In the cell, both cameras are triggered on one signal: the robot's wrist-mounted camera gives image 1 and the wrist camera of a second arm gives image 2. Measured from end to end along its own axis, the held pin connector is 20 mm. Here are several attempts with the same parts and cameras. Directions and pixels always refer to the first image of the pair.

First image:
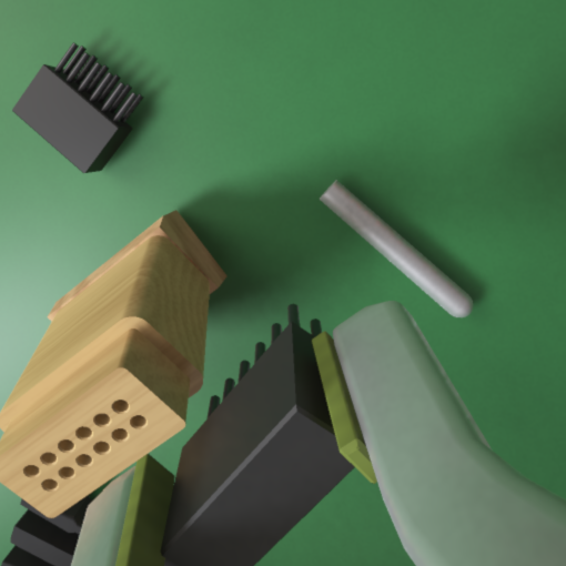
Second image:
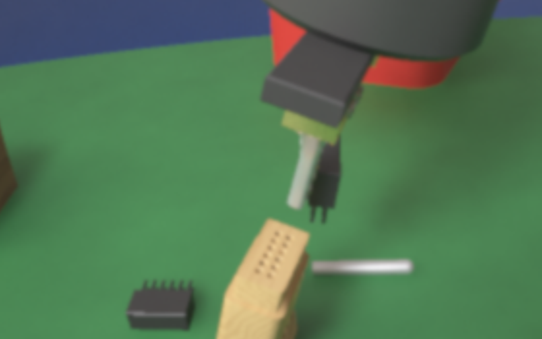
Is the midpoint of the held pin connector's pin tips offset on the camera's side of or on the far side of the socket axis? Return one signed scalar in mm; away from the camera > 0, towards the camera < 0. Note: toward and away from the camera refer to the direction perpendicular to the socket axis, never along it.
-18.1
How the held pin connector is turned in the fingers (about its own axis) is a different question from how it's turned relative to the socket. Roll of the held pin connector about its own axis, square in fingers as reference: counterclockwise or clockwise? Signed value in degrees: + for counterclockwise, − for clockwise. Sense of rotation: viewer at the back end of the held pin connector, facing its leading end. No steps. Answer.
+15
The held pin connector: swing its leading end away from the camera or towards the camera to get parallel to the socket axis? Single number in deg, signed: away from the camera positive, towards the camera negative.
-1
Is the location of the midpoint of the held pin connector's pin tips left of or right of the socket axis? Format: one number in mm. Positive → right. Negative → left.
+22.3
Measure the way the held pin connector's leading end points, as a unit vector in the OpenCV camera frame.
[0.07, -0.27, 0.96]

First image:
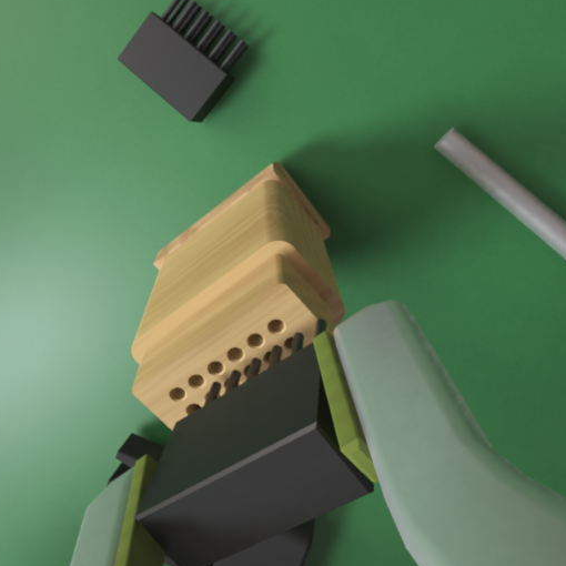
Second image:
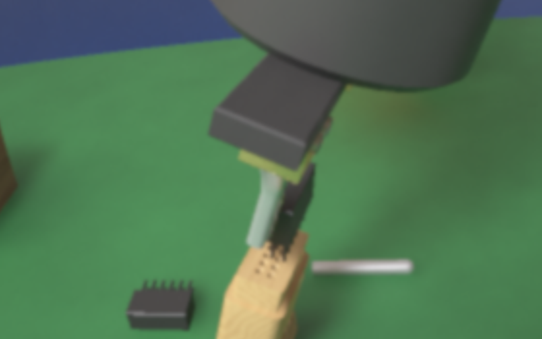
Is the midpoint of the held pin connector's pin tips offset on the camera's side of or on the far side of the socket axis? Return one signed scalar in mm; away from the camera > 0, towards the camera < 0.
-2.5
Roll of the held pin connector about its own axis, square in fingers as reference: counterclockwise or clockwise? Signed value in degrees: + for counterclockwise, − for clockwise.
-1
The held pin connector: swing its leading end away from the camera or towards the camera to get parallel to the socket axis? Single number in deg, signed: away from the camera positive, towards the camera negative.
-3
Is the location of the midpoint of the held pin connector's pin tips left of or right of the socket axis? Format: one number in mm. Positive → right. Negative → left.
+5.4
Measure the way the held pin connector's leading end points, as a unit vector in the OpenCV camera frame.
[0.20, -0.25, 0.95]

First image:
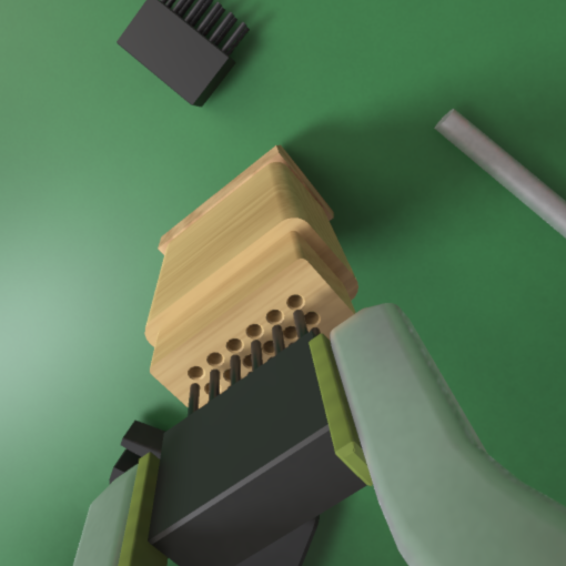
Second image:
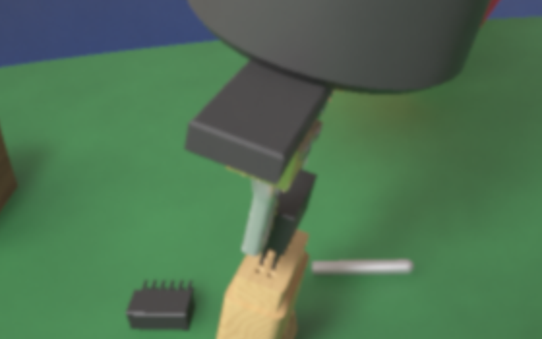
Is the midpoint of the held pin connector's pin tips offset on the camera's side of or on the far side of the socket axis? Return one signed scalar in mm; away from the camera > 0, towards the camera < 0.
0.0
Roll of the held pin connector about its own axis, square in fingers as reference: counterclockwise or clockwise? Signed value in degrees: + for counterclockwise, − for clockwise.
0
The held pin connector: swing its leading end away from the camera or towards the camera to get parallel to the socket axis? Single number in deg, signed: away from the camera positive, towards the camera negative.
0
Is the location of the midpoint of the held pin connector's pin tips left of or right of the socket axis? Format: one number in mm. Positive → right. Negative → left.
0.0
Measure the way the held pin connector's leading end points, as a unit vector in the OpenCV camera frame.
[-0.02, -0.31, 0.95]

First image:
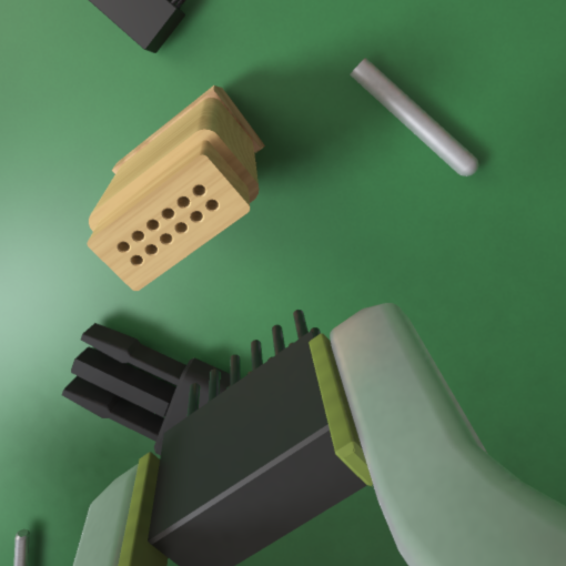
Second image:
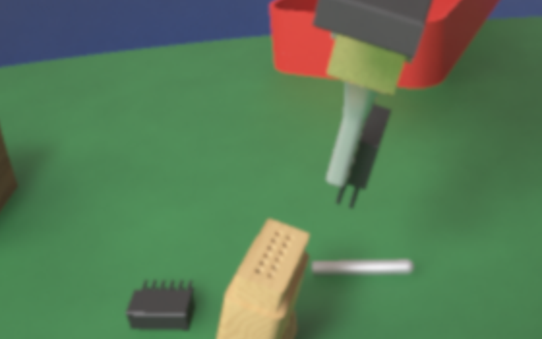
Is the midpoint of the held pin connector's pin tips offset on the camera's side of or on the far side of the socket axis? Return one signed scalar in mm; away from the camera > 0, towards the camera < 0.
+5.1
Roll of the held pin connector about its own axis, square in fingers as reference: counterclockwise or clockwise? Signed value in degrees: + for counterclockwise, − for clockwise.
0
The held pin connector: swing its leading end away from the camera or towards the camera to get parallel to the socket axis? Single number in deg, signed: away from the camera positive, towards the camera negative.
-2
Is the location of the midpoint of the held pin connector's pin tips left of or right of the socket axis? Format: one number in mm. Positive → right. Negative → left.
+14.7
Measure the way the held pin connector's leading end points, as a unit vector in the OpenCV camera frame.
[-0.02, -0.31, 0.95]
